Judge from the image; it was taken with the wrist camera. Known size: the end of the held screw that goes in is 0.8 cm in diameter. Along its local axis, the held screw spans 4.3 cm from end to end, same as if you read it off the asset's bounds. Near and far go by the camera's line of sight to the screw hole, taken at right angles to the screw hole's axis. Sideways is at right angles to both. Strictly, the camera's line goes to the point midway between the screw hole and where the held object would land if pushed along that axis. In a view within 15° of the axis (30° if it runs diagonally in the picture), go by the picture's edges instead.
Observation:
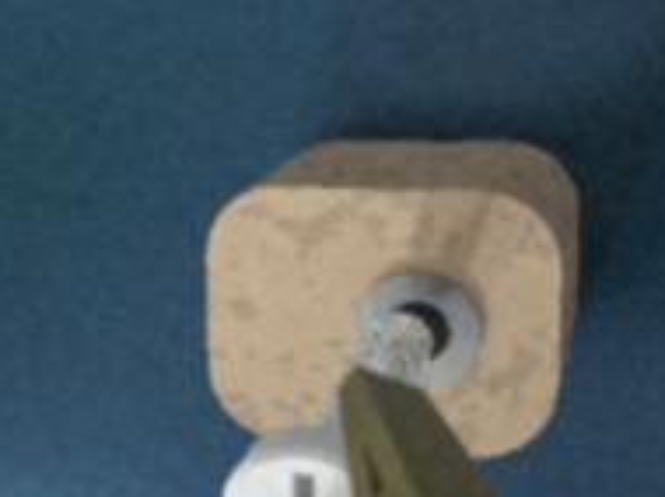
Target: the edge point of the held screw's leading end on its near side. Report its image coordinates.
x=414, y=316

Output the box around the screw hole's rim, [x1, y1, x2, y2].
[383, 301, 451, 362]

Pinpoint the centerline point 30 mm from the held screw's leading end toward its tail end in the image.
x=338, y=457

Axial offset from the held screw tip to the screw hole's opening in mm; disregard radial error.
5.1 mm

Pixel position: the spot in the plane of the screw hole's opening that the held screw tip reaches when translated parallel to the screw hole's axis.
x=408, y=326

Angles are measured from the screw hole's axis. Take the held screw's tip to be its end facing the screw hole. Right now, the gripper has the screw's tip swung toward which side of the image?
Left

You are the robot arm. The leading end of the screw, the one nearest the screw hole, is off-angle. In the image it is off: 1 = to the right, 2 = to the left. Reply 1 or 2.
2

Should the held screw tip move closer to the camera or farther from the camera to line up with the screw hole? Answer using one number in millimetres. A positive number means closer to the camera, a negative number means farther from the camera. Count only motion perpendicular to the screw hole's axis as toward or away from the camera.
-0.2

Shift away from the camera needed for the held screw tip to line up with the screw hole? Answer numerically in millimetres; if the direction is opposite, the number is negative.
+0.2

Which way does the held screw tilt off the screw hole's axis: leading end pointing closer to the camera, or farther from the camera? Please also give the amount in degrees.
Closer, 1°

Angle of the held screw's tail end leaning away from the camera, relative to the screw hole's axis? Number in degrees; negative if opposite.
+1

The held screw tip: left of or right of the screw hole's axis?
Left

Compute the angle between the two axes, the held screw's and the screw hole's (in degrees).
3°
